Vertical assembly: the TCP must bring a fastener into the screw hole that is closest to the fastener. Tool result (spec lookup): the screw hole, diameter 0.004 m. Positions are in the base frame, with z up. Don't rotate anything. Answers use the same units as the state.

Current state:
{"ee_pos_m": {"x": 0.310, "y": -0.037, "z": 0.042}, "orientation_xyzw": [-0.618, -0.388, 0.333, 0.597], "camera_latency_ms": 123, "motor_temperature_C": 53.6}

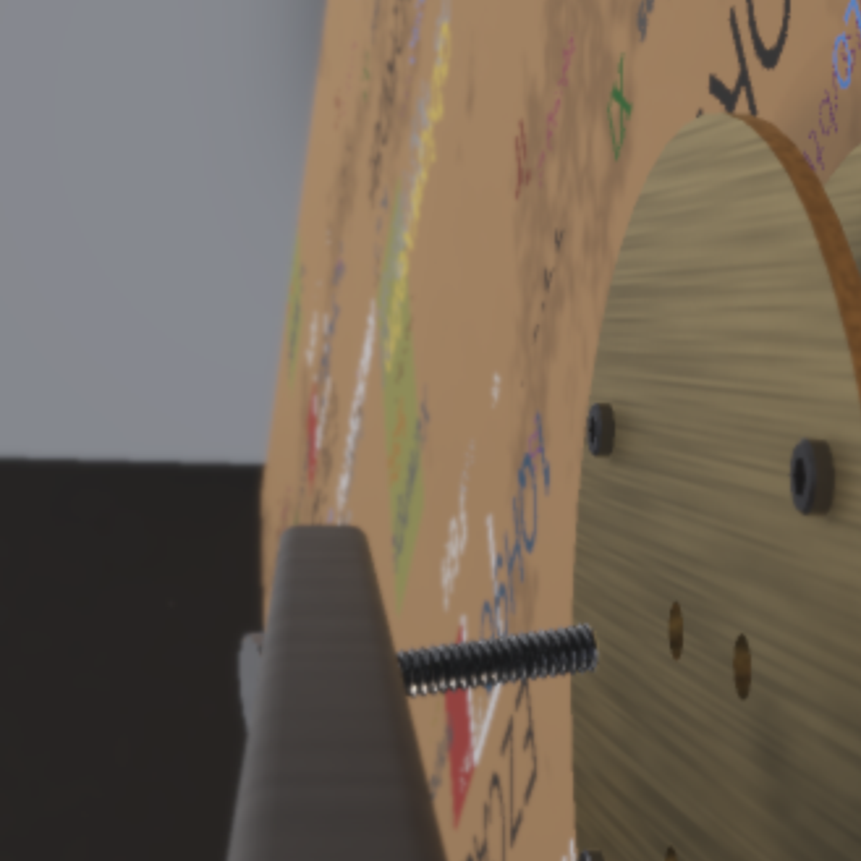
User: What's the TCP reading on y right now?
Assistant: -0.037 m
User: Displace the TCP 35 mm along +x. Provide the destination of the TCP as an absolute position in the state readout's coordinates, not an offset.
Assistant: {"x": 0.345, "y": -0.037, "z": 0.042}
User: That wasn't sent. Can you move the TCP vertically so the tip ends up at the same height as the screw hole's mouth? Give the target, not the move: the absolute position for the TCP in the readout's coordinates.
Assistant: {"x": 0.310, "y": -0.037, "z": 0.033}
